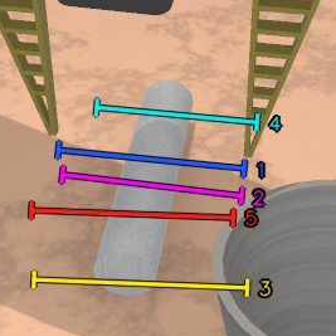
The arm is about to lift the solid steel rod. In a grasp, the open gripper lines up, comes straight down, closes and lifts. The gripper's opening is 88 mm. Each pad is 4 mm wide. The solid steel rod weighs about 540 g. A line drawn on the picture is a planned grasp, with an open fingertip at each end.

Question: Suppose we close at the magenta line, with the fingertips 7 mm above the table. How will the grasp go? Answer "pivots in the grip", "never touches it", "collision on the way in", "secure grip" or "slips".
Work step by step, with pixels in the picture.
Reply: Open fingertips: [62, 174] and [241, 195]
Way in: clear.
The fingers overlap it by 19 mm from their tips.
Width at the pads: 25 mm
Once gripped, the pads press on it head-on.
Weight: about 540 g
Center of mass: [149, 176], 1 mm horizontally from the middle of where it's gripped
The pads can hold that.
Answer: secure grip
